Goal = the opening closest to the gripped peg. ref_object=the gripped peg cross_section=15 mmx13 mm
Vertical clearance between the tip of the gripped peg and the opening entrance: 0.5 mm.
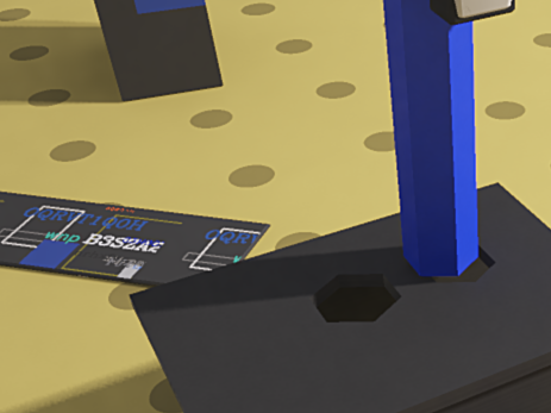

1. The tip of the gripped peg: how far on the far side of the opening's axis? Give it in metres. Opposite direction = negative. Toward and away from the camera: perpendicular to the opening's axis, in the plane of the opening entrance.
0.001
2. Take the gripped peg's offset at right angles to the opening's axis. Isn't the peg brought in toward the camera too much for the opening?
No
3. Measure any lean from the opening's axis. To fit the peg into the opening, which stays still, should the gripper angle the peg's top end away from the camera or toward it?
Angle the top end 3 degrees away from the camera.
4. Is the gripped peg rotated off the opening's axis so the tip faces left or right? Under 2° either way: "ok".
ok
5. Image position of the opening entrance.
(457, 263)
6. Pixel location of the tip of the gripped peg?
(441, 259)
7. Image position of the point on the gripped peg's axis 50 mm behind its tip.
(428, 26)
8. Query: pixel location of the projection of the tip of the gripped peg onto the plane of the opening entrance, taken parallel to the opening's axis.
(441, 261)
